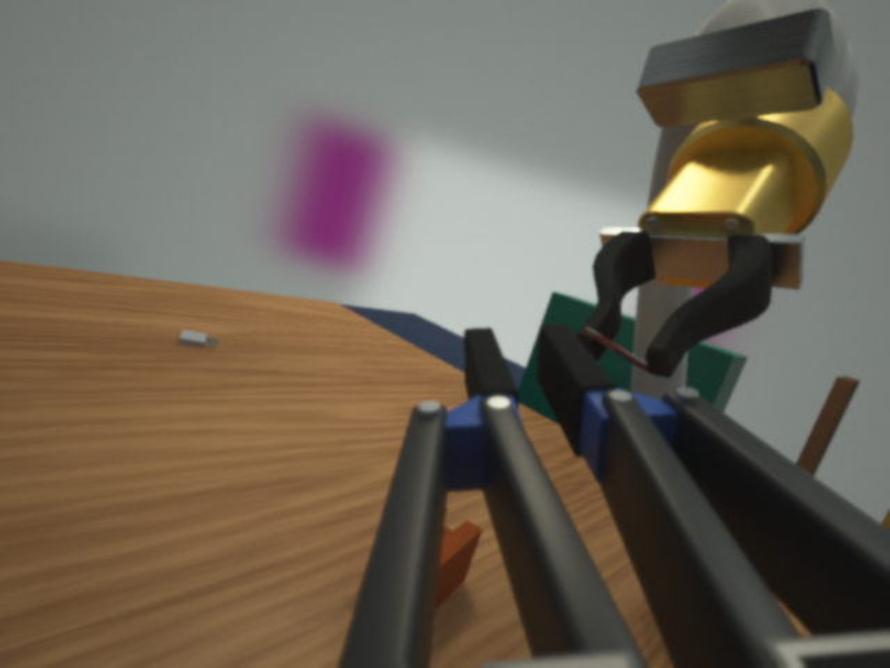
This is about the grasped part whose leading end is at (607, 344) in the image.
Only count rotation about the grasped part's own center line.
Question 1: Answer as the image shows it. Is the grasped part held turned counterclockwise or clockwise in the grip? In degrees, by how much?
Clockwise, 20°
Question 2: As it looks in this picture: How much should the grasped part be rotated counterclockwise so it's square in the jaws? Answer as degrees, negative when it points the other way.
+20
